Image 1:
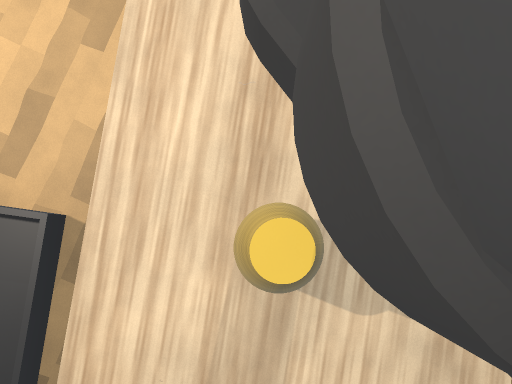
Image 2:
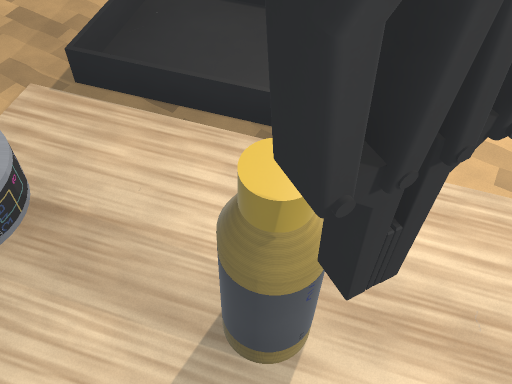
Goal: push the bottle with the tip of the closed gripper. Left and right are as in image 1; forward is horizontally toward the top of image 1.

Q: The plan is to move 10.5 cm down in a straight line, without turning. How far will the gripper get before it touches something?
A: All the way
